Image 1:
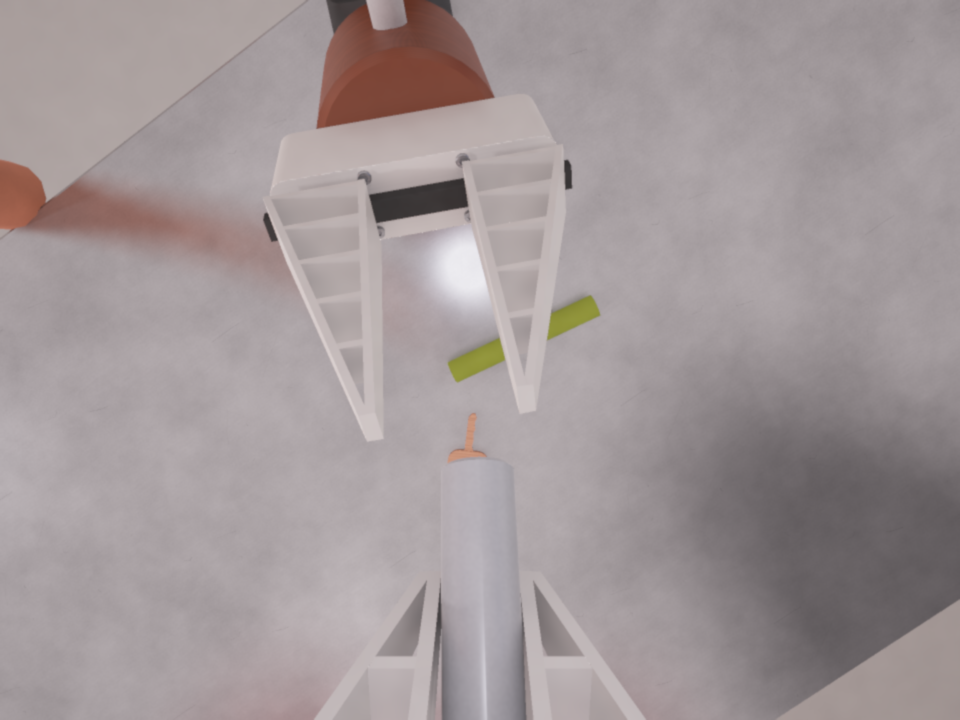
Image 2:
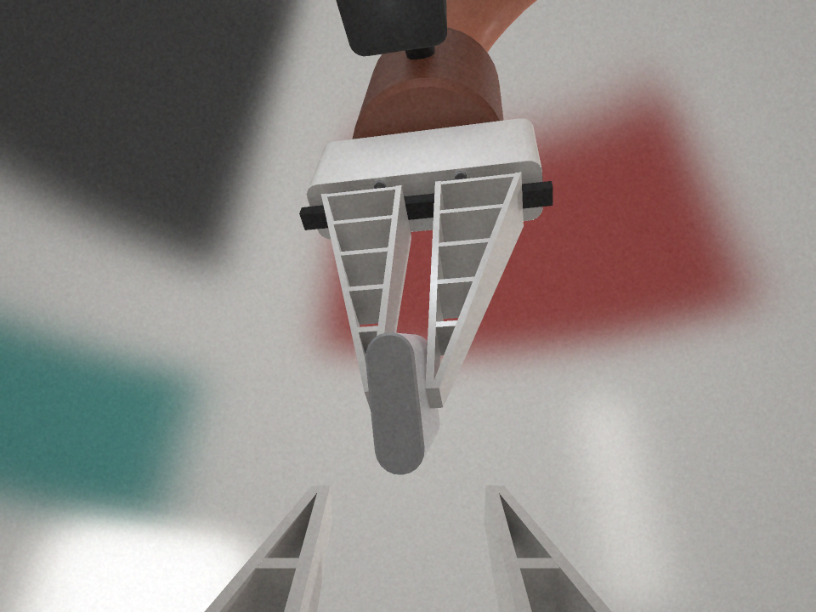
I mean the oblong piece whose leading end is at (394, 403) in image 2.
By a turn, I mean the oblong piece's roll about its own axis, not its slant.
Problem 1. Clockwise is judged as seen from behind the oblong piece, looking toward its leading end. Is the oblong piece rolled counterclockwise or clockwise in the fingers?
clockwise
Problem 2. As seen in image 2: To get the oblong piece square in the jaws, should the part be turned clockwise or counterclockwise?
clockwise
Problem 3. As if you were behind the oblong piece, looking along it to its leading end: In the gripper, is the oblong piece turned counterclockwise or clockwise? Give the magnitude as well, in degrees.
clockwise, 3°
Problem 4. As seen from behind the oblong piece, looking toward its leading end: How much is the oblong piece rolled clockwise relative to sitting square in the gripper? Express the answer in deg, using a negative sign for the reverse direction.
3
